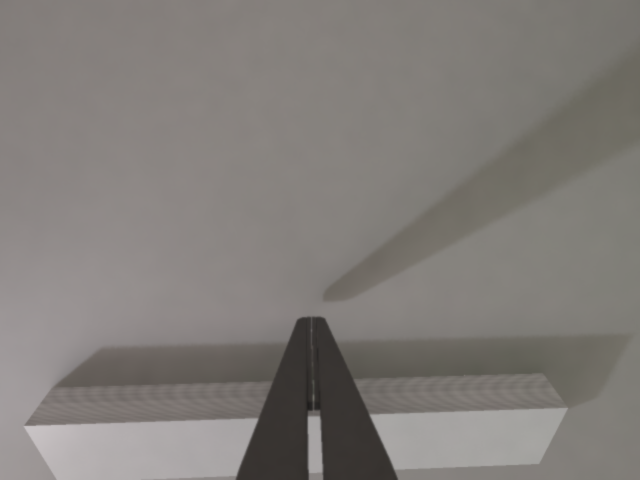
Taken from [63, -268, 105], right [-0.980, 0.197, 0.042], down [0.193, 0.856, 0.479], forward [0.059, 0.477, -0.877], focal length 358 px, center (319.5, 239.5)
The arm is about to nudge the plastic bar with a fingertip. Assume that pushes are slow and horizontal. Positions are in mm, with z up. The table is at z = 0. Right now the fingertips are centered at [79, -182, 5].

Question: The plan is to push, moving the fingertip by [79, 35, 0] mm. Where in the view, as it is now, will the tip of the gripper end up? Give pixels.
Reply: [144, 416]

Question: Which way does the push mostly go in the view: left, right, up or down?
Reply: left

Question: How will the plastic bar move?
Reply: It slides, and turns counterclockwise by about 10° (seen from above).
